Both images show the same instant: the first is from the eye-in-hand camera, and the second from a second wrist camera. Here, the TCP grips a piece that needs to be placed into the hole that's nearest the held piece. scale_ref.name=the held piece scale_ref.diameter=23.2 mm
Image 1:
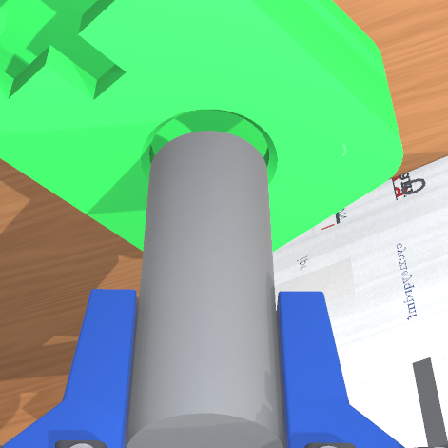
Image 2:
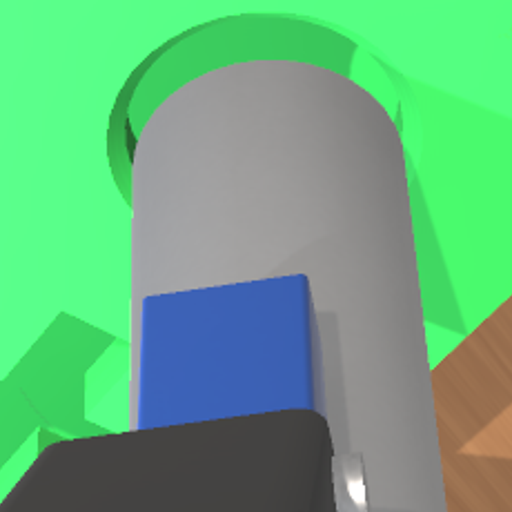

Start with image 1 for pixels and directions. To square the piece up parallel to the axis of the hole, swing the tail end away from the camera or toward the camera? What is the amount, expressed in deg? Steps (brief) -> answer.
If it were straight, the piece would be seen about 43° from end-on
It's seen about 43° from end-on
Its tail end leans 43 - 43 = 0°
Answer: 0°
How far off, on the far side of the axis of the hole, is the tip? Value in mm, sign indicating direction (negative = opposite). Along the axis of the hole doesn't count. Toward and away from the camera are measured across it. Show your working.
Image 1: tip at [208, 175], hole at [209, 162]
Image 2: tip at [268, 173], hole at [264, 146]
Let g be the gap along the axis, d the offset away from image 1's camera, and s the offset to the right in image 1
s ≈ -0.1 mm
In image 1 it looks 2.6 mm out along the axis: 0.67 g + 0.74 d = 2.6
In image 2 it looks 0.2 mm across the axis (right is positive): 0.99 d - 0.12 s = 0.2
Solving: g = 3.7 mm, d = 0.2 mm
Answer: +0.2
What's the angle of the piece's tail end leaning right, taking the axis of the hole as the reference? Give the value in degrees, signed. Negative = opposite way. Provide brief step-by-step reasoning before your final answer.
Tip at [208, 175]
50 mm back along its center line: [206, 398]
If it were straight, that would be at [204, 398]
The difference has a component of 1.5 px right
At about 6.48 px/mm, that's 1.5 / 6.48 = 0.2 mm
Its tail end leans asin(0.2 / 50) = 0° that way
Answer: 0
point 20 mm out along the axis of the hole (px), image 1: [207, 236]
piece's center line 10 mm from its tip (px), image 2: [273, 252]
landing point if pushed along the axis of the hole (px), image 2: [267, 146]
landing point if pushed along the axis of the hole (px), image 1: [208, 163]
